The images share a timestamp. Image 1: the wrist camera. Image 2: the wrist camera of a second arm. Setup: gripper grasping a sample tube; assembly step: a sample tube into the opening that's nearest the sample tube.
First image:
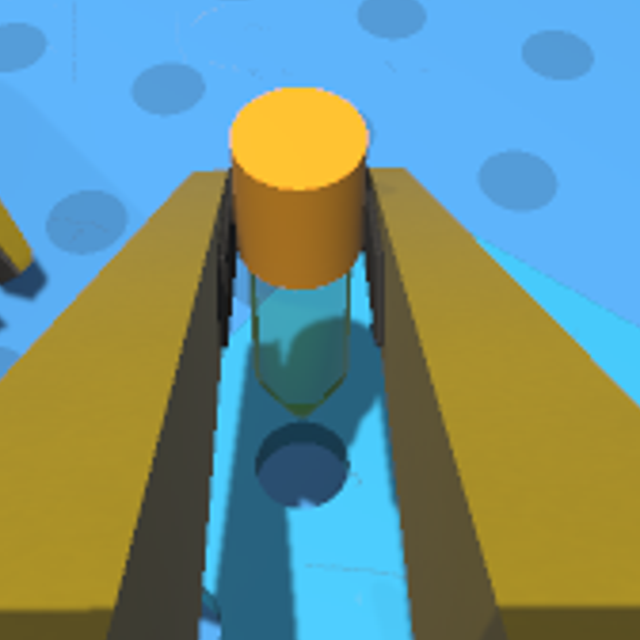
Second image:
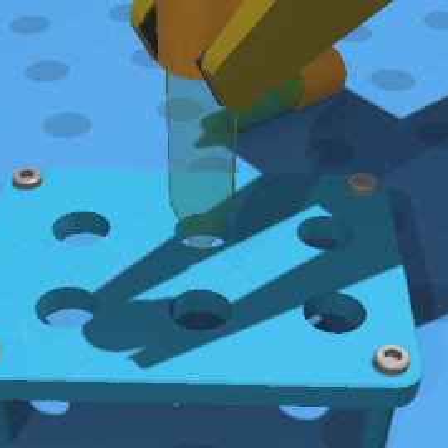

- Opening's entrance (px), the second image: (200, 309)
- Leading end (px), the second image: (201, 248)
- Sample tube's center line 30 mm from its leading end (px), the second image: (202, 68)
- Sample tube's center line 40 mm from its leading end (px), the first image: (299, 179)
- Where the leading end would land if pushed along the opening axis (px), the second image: (200, 309)
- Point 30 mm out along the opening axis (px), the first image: (300, 320)
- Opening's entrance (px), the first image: (302, 464)
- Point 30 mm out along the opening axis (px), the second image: (201, 153)
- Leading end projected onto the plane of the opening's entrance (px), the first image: (302, 464)
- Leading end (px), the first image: (301, 407)
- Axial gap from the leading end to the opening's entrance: 12.9 mm
